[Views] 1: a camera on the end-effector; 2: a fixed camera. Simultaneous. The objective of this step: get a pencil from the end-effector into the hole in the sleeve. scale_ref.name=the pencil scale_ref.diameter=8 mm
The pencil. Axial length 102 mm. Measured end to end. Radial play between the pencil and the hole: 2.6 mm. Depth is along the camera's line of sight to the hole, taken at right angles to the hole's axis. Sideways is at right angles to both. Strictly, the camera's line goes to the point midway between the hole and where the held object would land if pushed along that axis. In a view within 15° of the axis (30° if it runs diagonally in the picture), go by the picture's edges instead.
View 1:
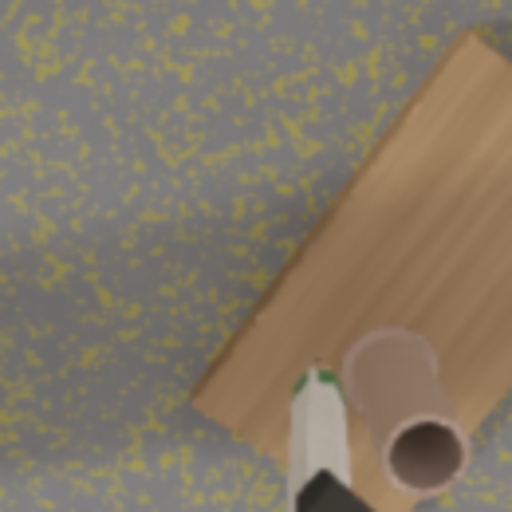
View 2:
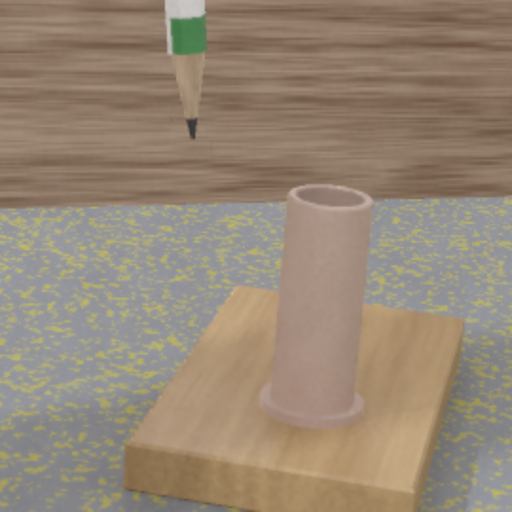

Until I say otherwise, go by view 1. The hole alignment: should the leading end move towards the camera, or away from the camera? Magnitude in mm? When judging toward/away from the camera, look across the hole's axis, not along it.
27.2 mm away

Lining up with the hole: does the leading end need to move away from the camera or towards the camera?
away

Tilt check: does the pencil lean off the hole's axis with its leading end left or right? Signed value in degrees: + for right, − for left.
4

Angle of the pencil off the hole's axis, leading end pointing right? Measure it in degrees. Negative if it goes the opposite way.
4

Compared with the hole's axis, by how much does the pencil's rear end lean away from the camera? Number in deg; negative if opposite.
-7

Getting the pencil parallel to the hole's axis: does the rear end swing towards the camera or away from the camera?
away
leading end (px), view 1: (318, 361)
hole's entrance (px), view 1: (426, 456)
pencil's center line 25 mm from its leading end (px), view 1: (318, 405)
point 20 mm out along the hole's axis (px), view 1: (449, 506)
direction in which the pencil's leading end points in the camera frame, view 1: [0.00, -0.20, 0.98]
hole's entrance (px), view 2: (330, 196)
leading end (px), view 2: (193, 138)
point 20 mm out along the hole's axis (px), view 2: (340, 95)
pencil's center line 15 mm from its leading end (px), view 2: (188, 64)
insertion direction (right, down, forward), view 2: [-0.08, 0.98, 0.21]
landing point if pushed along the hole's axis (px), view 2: (190, 170)
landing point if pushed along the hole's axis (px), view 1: (314, 348)

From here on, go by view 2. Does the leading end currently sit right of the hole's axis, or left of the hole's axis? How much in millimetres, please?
27.8 mm left

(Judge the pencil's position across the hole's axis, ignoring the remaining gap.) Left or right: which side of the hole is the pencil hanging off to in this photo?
left
